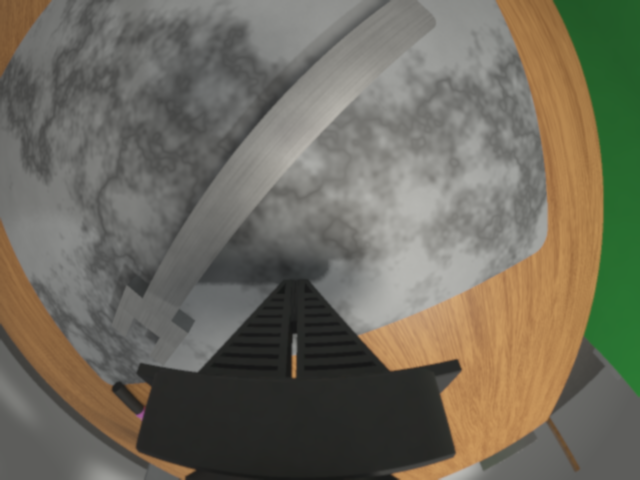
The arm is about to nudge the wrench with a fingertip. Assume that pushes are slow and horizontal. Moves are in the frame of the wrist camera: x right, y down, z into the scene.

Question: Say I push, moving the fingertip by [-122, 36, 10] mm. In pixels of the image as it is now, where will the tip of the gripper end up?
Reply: [131, 324]

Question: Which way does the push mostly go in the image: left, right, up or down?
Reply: left

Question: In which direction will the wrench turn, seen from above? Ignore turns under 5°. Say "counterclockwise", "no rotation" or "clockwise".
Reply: clockwise

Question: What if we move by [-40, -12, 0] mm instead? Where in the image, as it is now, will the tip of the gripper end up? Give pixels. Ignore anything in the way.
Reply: [222, 262]

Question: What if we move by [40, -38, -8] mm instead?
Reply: [375, 211]
